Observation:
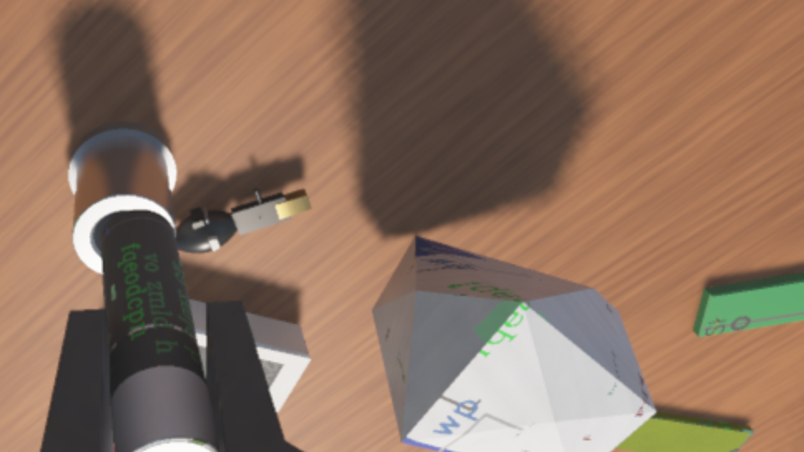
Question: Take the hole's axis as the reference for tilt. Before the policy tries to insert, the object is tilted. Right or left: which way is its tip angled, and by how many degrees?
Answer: Left, 3 degrees
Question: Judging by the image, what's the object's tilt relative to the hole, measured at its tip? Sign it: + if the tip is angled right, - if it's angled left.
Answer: -3°
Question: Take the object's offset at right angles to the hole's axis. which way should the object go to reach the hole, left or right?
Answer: left
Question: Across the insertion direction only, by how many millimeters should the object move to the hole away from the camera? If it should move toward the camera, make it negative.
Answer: +23 mm
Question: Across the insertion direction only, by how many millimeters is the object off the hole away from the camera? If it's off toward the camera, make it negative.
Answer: -23 mm
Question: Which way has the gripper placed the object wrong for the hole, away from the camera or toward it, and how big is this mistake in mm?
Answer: Toward the camera, 23 mm.
